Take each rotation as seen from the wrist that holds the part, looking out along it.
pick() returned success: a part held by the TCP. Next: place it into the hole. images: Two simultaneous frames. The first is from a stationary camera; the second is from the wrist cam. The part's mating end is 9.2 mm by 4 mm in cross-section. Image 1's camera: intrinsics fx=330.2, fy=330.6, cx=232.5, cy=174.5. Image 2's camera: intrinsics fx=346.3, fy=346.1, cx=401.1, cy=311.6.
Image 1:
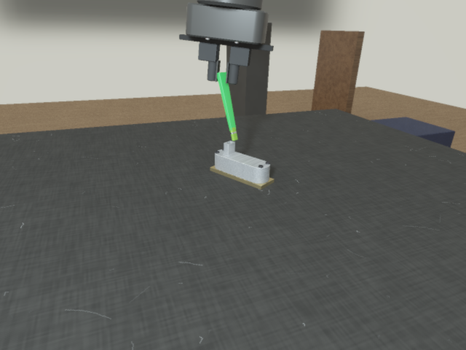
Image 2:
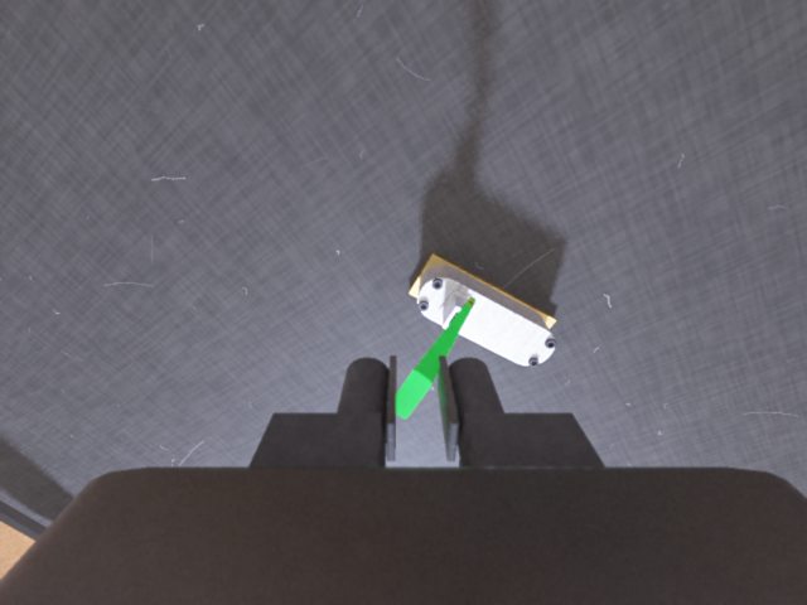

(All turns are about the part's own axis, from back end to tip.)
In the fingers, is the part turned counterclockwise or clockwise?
Clockwise
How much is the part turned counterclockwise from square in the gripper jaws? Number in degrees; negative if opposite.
-29.9
